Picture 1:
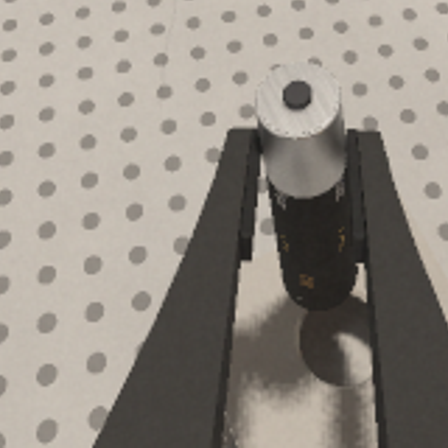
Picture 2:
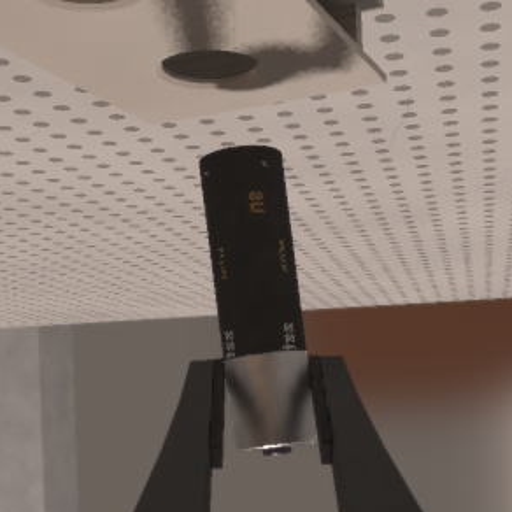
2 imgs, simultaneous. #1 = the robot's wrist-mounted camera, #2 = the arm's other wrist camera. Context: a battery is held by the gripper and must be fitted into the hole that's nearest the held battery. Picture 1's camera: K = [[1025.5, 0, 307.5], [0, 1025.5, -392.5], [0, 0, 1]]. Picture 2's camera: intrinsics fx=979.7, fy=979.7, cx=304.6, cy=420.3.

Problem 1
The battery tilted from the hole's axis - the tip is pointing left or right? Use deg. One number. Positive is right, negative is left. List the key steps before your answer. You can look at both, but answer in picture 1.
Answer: Tip at x=319, y=271
50 mm back along its center line: x=297, y=97
If it were straight, that would be at x=324, y=97
The difference has a component of 26.9 px left
At about 6.11 px/mm, that's 26.9 / 6.11 = 4.4 mm
Its tail end leans asin(4.4 / 50) = 5° that way, so its tip points right
Answer: 5

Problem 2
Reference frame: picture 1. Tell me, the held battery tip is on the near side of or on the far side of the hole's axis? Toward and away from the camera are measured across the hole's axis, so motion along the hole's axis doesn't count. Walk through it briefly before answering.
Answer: Picture 1: tip at x=319, y=271, hole at x=341, y=335
Picture 2: tip at x=240, y=156, hole at x=210, y=70
Let g be the gap along the axis, d the offset away from picture 1's camera, and s the offset to the right in picture 1
s ≈ -4.6 mm
In picture 1 it looks 9.5 mm out along the axis: 0.44 g + 0.9 d + 0.02 s = 9.5
In picture 2 it looks 13.9 mm out along the axis: 0.94 g + 0.35 d = 13.9
Solving: g = 13.2 mm, d = 4.2 mm
Answer: far side

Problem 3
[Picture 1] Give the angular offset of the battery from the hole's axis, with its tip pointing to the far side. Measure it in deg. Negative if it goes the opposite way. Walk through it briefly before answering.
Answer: Tip at x=319, y=271
50 mm back along its center line: x=297, y=97
If it were straight, that would be at x=324, y=97
The difference has a component of 1.6 px to the near side
At about 5.47 px/mm, that's 1.6 / 5.47 = 0.3 mm
Its tail end leans asin(0.3 / 50) = 0° that way
Answer: 0

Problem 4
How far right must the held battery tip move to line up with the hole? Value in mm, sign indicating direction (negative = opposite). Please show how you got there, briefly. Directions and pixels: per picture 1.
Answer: Tip at x=319, y=271, hole at x=341, y=335
Gap along the axis ≈ 13.2 mm
Pushed straight in, it lands at x=318, y=310
Its miss has a component of 24.0 px left
Scale that way ≈ 5.24 px/mm
Offset = 24.0 / 5.24 = 4.6 mm
Answer: 4.6
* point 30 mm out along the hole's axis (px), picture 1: x=346, y=243
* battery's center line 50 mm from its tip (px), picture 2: x=276, y=446
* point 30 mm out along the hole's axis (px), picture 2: x=216, y=250
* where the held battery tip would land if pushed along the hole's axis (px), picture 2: x=237, y=79

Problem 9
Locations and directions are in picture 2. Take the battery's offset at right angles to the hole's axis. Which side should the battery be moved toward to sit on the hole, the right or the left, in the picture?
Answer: left

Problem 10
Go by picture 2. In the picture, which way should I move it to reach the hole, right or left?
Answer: left
